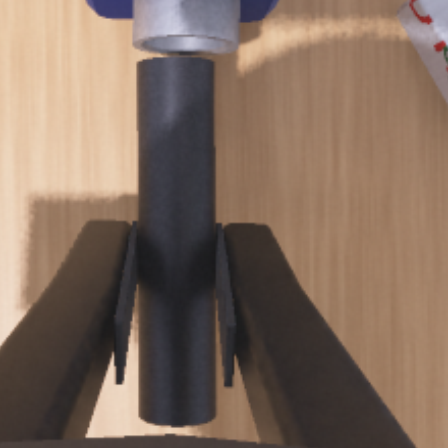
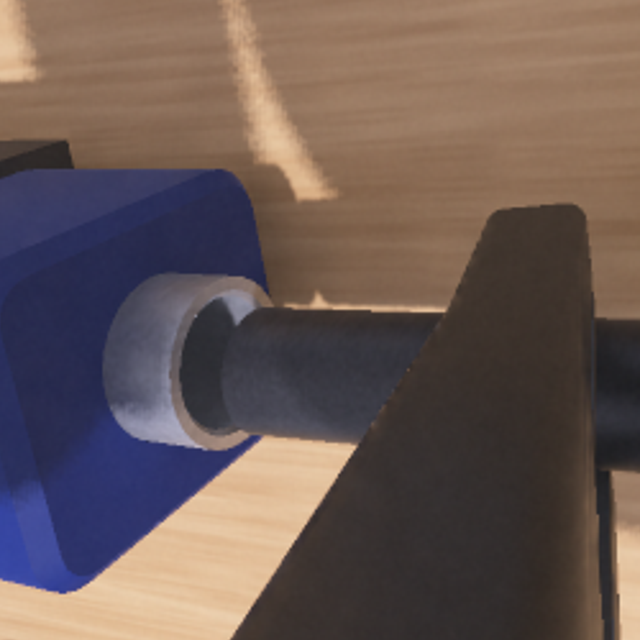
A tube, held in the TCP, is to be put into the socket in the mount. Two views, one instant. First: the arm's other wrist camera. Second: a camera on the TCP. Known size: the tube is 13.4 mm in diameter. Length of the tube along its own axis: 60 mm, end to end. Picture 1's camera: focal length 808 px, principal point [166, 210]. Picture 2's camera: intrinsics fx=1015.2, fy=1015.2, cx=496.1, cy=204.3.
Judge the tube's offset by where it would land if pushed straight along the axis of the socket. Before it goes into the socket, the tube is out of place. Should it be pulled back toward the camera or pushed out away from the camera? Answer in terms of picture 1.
Pulled back
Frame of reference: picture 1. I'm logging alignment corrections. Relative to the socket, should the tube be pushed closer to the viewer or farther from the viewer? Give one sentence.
It should be pushed closer to the viewer.
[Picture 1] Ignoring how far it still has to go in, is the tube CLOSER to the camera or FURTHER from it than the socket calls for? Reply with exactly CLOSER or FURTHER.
FURTHER
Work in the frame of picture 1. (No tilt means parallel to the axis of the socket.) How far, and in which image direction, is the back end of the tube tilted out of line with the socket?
2° to the right
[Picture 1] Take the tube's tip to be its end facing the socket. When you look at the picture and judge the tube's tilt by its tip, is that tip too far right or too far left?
The tip is too far left.
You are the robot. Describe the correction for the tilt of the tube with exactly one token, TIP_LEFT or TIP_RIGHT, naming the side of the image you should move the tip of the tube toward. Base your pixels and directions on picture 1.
TIP_RIGHT
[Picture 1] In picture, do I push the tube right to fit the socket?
Yes
